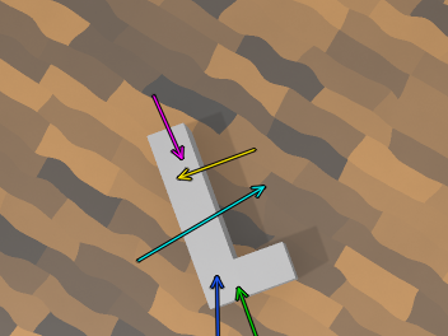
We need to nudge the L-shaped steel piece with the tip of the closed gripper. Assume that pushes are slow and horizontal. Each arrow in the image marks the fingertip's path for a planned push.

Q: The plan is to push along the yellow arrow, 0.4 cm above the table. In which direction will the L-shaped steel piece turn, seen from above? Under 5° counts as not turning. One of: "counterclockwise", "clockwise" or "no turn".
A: counterclockwise
